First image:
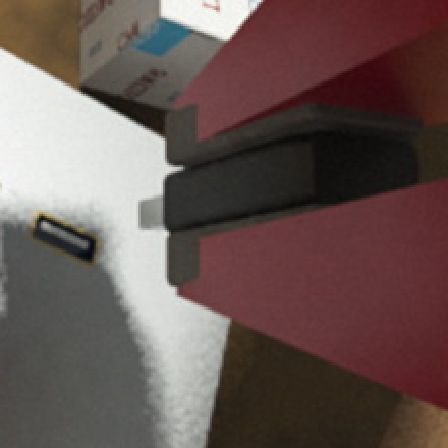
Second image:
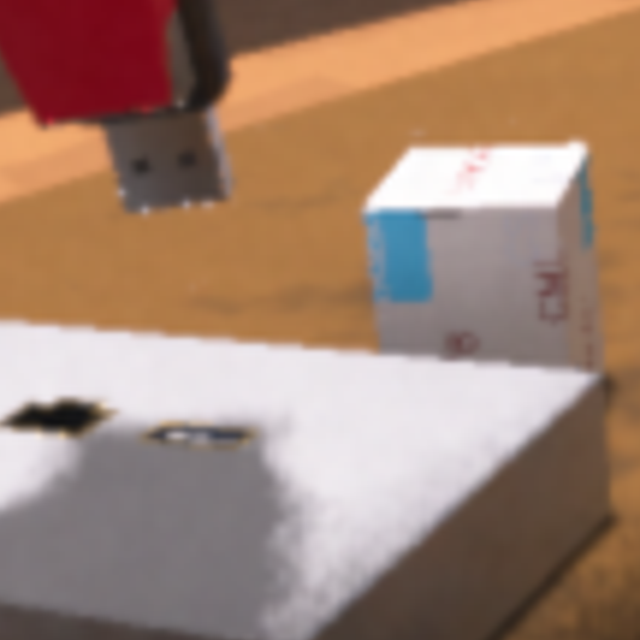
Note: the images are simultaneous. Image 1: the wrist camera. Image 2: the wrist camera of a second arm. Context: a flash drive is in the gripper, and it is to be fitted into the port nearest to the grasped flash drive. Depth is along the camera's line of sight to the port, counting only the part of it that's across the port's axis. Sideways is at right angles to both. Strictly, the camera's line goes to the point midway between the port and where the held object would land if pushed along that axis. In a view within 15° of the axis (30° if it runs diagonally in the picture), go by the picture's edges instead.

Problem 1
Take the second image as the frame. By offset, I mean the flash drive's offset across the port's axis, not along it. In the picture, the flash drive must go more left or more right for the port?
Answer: More left

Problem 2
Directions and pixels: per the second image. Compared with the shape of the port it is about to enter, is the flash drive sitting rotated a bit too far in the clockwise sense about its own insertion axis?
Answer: No

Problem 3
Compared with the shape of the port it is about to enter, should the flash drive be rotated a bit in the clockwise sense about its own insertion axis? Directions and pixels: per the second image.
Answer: Yes

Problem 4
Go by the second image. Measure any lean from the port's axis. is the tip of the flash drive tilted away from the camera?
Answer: yes

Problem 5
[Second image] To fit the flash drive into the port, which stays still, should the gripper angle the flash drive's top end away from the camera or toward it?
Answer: Angle the top end 8 degrees away from the camera.

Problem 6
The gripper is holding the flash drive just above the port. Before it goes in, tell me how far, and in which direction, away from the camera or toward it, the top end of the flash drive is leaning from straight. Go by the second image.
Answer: 8 degrees, toward the camera

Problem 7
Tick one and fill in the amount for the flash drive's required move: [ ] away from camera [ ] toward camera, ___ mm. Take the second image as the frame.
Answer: Away from camera, 4.9 mm

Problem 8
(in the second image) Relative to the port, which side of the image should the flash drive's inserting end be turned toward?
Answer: Left

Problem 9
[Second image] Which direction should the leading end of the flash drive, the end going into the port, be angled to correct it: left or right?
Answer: left

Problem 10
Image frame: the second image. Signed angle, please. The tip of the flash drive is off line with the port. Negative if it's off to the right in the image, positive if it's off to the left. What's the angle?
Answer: -7°
